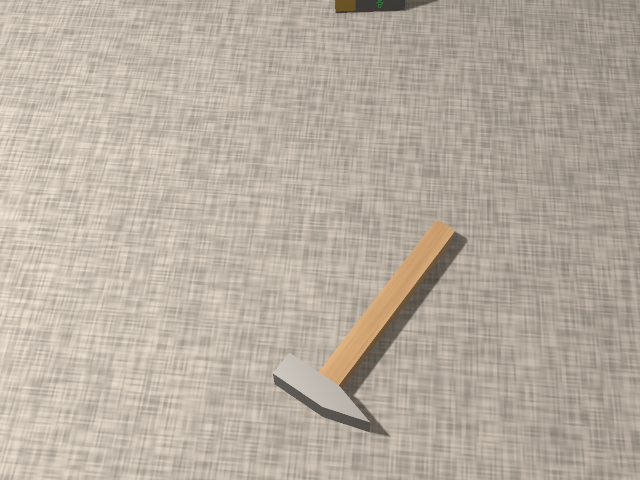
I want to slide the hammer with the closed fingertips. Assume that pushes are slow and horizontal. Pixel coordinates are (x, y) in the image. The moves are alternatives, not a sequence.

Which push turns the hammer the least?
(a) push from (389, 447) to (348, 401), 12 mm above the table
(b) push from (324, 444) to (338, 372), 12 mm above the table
(a)

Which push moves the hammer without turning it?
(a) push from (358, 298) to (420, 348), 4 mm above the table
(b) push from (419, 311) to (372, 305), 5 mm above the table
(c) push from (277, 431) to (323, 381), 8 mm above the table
(c)

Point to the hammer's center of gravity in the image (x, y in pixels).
(325, 380)

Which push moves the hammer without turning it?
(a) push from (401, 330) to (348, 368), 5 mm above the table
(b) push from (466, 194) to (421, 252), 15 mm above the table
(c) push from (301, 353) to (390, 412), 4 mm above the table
(b)

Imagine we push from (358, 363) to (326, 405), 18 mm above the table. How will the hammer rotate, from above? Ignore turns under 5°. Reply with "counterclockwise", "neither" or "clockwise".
clockwise

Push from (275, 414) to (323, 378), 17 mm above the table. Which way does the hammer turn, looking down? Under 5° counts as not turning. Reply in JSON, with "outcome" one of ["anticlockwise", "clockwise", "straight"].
{"outcome": "straight"}
